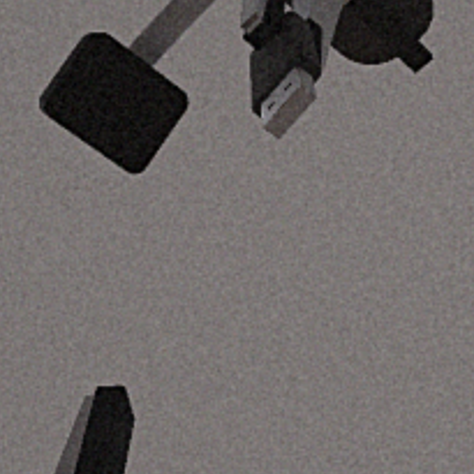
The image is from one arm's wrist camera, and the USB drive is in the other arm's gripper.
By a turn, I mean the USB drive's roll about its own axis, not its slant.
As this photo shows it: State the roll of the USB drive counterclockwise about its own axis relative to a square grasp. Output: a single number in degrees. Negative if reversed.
4
